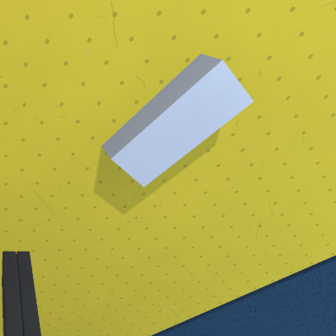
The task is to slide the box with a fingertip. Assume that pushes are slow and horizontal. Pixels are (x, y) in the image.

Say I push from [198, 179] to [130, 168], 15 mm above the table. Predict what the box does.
It slides, and turns clockwise by about 30° (seen from above).
